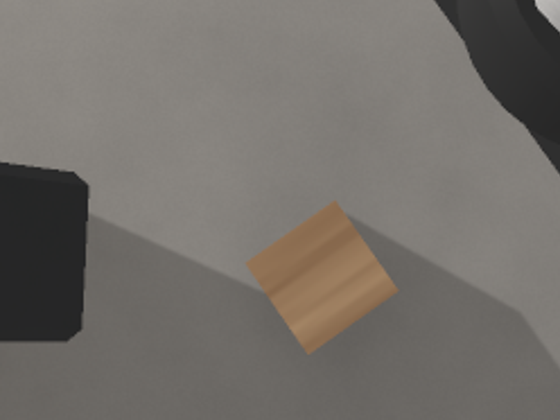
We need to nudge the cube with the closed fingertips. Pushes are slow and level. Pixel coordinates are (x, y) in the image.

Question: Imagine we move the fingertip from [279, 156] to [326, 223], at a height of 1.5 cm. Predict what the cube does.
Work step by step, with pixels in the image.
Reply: In the image, it goes mostly down.
The center of mass is at [321, 277].
The push's line passes right of the center of mass.
Pushing down, right of the center of mass, turns it clockwise.
Answer: It slides, and turns clockwise by about 15° (seen from above).
